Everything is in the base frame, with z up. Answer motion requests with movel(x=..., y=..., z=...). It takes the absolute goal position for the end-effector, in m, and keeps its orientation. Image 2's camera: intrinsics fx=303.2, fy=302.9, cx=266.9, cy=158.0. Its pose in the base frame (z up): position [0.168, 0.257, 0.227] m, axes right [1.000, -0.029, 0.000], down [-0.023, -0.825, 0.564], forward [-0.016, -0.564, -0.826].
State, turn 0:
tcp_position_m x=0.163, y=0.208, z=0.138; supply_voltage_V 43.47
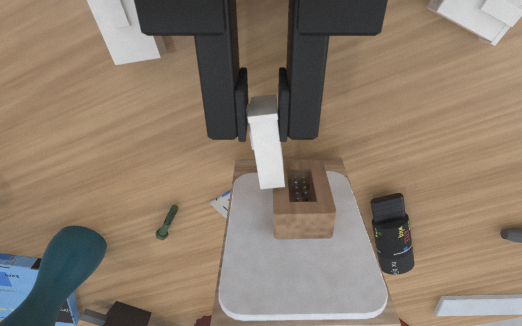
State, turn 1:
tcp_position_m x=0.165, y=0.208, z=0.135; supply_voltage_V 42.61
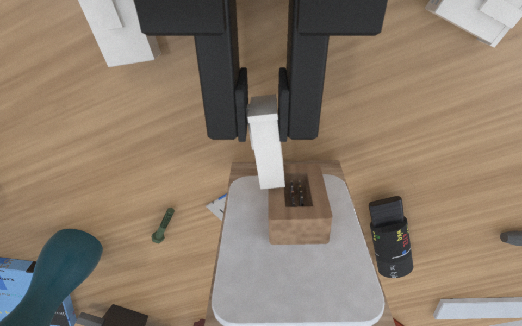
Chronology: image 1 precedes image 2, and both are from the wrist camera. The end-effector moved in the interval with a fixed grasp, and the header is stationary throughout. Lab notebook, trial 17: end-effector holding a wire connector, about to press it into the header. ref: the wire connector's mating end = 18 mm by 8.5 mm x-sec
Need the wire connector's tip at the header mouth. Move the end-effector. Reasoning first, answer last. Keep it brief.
Now at x=0.165, y=0.208, z=0.135
Move by x=0.009, y=-0.001, z=0.007
x: 0.165 + 0.009 = 0.174
y: 0.208 - 0.001 = 0.207
z: 0.135 + 0.007 = 0.142
=> movel(x=0.174, y=0.207, z=0.142)

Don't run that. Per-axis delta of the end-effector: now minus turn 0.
x=0.002, y=0.000, z=-0.003
